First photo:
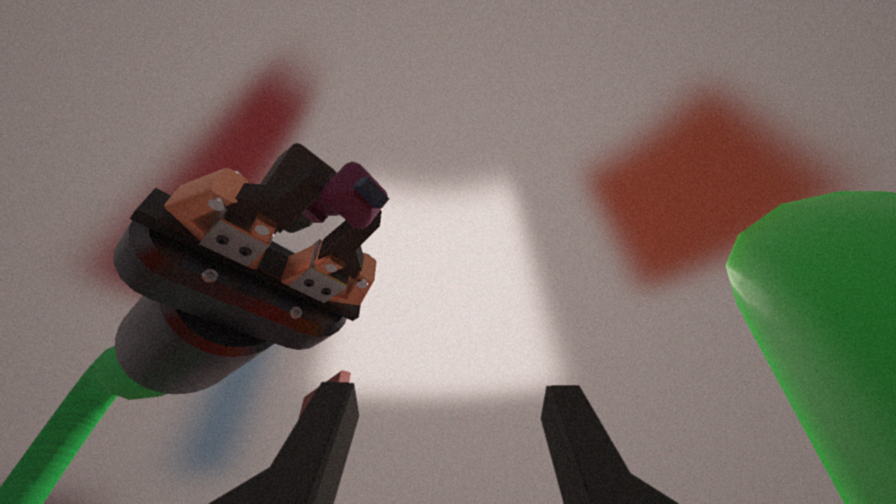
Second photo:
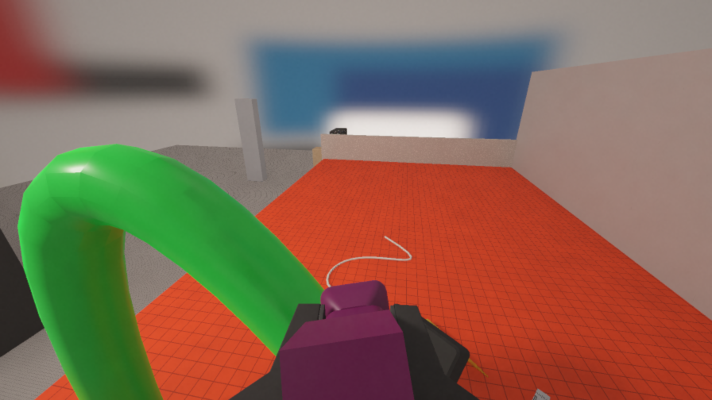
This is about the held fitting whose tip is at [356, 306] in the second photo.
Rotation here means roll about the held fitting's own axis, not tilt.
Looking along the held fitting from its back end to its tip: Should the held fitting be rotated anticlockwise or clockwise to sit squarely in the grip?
clockwise
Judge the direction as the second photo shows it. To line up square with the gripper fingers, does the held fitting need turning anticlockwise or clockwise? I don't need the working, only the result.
clockwise
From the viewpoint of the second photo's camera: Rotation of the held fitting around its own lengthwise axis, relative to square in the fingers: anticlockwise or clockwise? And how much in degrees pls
8.8 degrees anticlockwise
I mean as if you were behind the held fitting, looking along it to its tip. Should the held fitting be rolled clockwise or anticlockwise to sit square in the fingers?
clockwise
